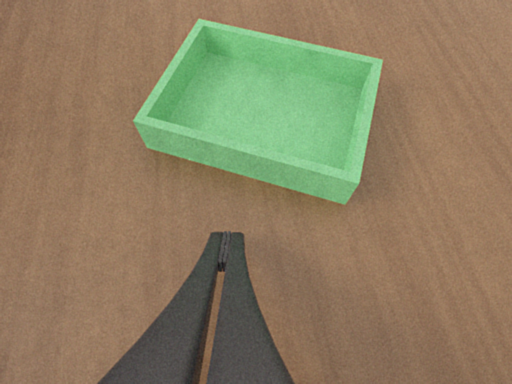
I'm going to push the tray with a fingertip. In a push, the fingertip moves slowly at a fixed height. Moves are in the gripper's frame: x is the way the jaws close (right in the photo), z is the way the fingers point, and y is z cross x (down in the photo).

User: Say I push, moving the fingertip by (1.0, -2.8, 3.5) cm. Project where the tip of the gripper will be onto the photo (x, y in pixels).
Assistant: (257, 138)

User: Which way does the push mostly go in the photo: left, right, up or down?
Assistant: up

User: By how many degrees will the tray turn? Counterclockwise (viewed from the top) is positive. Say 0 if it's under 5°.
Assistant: 0
